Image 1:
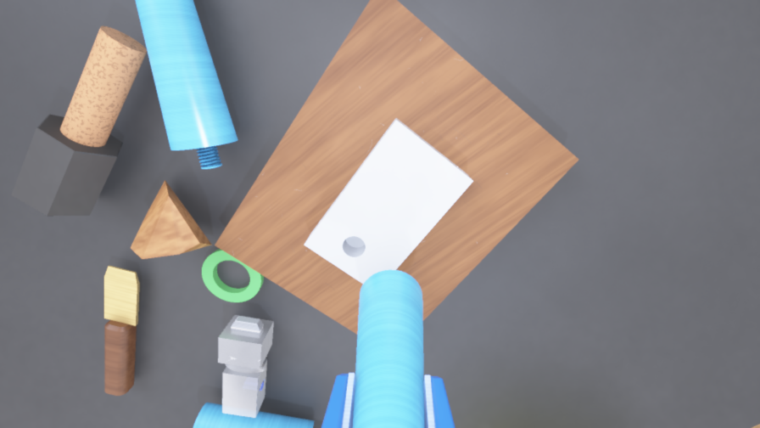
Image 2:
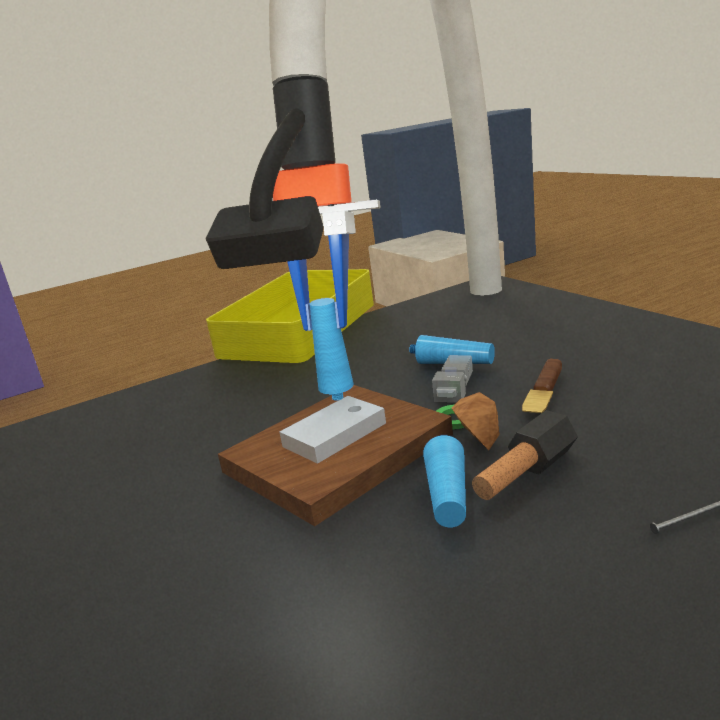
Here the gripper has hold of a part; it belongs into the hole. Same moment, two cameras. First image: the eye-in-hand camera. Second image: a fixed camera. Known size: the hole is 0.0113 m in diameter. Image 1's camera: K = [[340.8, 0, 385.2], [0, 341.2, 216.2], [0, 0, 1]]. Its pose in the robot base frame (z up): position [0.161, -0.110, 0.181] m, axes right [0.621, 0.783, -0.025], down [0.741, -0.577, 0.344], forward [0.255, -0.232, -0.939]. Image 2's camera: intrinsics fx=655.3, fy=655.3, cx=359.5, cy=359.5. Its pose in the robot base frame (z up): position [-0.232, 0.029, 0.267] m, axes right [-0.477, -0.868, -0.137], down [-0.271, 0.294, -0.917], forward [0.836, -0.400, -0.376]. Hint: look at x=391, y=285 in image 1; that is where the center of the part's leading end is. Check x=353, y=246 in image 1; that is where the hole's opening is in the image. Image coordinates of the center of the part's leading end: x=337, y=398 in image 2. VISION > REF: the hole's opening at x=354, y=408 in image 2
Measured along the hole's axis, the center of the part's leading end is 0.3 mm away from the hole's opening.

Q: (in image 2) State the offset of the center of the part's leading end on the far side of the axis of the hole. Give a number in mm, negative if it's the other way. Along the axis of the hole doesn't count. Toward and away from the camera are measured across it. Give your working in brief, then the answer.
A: Image 2: tip at x=337, y=398, hole at x=354, y=408
Image 1: tip at x=391, y=285, hole at x=353, y=246
Let g be the gap along the axis, d the offset away from image 2's camera, and s the offset to the right in image 2
s ≈ -12.3 mm
In image 2 it looks 11.2 mm out along the axis: 0.9 g + 0.44 d + 0.01 s = 11.2
In image 1 it looks 13.9 mm out along the axis: 0.44 g + 0.78 d + 0.45 s = 13.9
Solving: g = 0.6 mm, d = 24.6 mm
=> 24.6
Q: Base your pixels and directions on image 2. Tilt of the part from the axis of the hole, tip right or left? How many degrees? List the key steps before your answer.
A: Tip at x=337, y=398
50 mm back along its center line: x=328, y=343
If it were straight, that would be at x=328, y=343
The difference has a component of 0.0 px right
At about 1.22 px/mm, that's 0.0 / 1.22 = 0.0 mm
Its back end leans asin(0.0 / 50) = 0° that way
=> 0°
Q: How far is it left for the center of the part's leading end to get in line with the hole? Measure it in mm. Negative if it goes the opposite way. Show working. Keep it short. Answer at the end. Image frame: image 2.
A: Tip at x=337, y=398, hole at x=354, y=408
Gap along the axis ≈ 0.3 mm
Pushed straight in, it lands at x=338, y=398
Its miss has a component of 14.9 px left
Scale that way ≈ 1.2 px/mm
Offset = 14.9 / 1.2 = 12.4 mm
=> -12.4
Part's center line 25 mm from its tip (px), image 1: x=390, y=315
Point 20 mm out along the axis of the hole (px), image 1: x=348, y=266
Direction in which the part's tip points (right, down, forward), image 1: [0.03, -0.34, 0.94]
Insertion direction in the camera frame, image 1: [0.03, -0.34, 0.94]
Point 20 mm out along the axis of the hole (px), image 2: x=351, y=386
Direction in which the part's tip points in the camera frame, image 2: [0.14, 0.92, 0.38]
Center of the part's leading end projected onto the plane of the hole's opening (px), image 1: x=391, y=284
